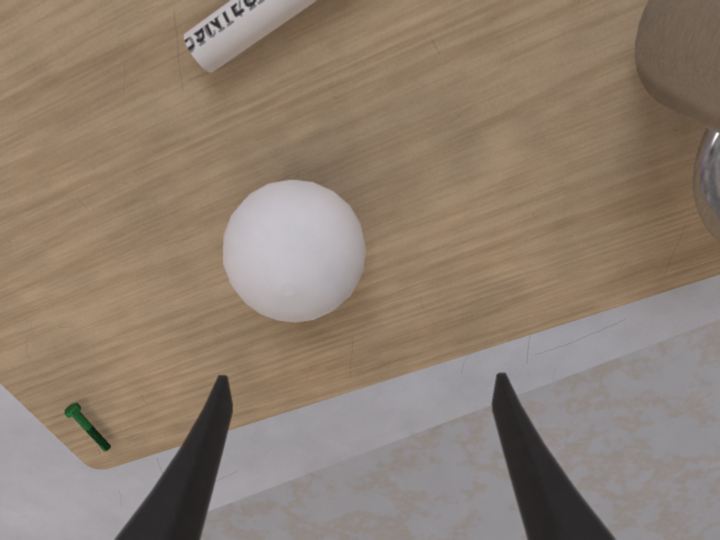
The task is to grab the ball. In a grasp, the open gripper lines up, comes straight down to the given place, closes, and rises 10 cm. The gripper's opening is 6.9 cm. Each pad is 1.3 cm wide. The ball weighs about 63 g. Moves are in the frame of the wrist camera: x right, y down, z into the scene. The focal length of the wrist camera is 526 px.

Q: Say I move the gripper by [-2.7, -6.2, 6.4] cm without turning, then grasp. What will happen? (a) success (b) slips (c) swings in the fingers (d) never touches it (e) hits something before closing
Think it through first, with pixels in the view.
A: Open fingertips: [201, 191] and [381, 190]
Their height above the table: 3.3 cm
Way in: clear.
The fingers overlap it by 1.6 cm from their tips.
They meet a corner or a slope.
That's too steep for friction to hold.
Answer: b
